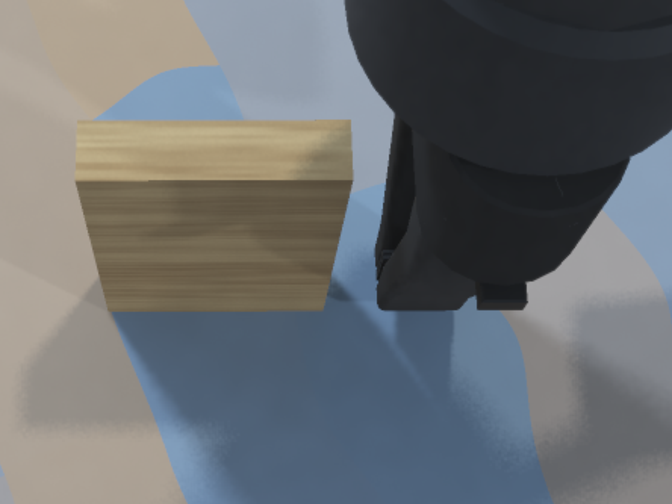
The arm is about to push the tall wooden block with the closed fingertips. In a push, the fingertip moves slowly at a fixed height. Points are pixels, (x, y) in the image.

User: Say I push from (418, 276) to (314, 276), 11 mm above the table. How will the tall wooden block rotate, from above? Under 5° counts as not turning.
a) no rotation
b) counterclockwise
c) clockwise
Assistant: a

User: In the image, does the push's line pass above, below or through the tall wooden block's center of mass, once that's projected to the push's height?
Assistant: Through it

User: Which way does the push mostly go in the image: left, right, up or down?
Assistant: left
